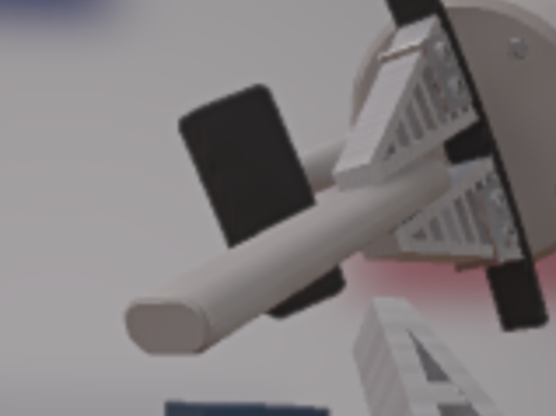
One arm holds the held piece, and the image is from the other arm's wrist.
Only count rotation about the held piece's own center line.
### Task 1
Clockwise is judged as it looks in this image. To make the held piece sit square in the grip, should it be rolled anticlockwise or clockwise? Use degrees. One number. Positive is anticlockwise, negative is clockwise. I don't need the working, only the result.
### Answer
+8

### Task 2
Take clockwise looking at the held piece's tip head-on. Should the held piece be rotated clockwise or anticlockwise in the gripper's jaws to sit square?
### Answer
Anticlockwise
